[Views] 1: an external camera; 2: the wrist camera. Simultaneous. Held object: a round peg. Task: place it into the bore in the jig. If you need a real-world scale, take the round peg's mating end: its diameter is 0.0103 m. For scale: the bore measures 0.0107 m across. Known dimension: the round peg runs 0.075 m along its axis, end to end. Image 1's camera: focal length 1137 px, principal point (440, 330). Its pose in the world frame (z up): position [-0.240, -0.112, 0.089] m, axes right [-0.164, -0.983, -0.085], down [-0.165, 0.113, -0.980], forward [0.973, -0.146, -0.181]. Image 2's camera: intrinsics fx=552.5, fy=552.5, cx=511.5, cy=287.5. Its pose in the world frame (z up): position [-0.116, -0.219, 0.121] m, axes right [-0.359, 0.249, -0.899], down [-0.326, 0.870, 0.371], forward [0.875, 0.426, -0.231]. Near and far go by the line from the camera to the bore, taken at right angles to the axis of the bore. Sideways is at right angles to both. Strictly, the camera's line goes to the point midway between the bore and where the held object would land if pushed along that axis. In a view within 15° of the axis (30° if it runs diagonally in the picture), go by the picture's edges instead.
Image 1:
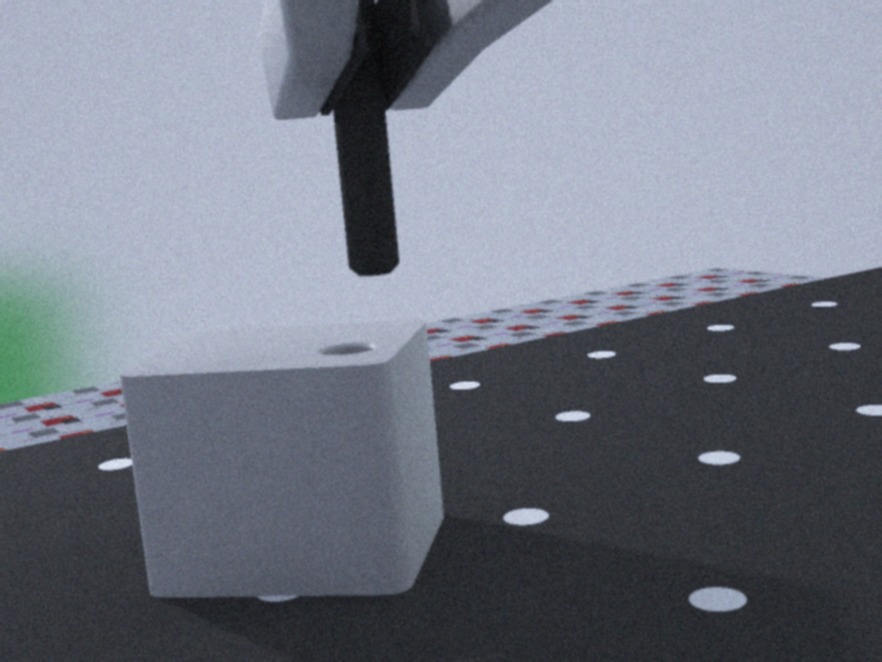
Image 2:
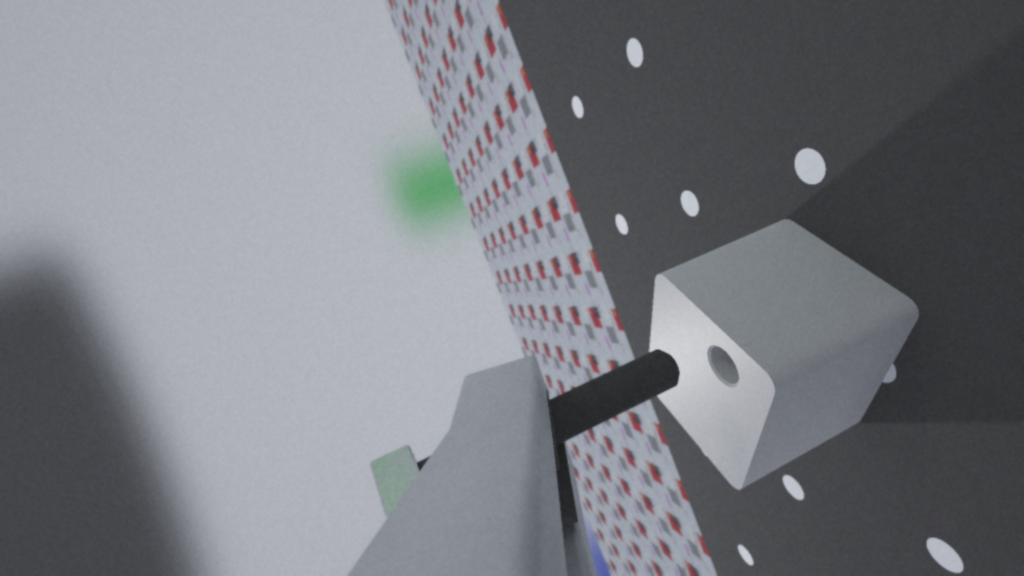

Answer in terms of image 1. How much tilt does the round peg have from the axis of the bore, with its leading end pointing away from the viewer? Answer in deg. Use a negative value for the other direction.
0

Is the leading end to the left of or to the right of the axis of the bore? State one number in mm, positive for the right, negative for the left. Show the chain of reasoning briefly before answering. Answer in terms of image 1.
Leading end at (375, 273), bore at (347, 348)
Gap along the axis ≈ 14.3 mm
Pushed straight in, it lands at (381, 344)
Its miss has a component of 34.6 px to the right
Scale that way ≈ 4.98 px/mm
Offset = 34.6 / 4.98 = 6.9 mm
Answer: 6.9

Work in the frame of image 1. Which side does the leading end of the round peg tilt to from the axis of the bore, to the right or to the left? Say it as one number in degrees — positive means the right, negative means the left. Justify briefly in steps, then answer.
Leading end at (375, 273)
30 mm back along its center line: (360, 121)
If it were straight, that would be at (360, 121)
The difference has a component of 0.0 px to the left
At about 5.13 px/mm, that's 0.0 / 5.13 = 0.0 mm
Its tail end leans asin(0.0 / 30) = 0° that way
Answer: 0

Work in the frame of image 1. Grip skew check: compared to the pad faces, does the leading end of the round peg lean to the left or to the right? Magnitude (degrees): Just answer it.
0 degrees
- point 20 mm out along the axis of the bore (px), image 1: (337, 249)
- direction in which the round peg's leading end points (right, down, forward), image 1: [0.09, 0.98, 0.18]
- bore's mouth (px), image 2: (722, 366)
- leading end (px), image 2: (671, 364)
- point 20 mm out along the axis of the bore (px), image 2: (658, 398)
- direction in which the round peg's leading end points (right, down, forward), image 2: [0.90, -0.37, 0.23]
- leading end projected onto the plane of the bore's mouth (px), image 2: (717, 342)
